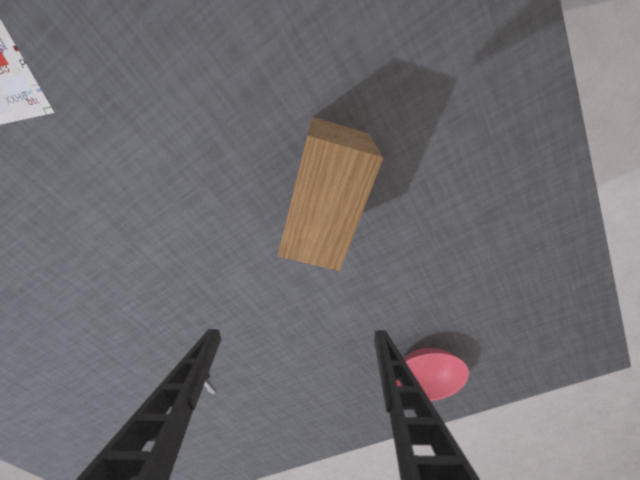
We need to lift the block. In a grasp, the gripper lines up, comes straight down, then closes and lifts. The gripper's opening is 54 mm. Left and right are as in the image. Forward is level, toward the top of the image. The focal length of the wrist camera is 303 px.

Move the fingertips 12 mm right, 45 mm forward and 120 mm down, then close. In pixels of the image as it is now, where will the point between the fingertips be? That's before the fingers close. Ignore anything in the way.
[329, 134]

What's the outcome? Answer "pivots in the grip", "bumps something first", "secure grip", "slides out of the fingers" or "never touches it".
slides out of the fingers
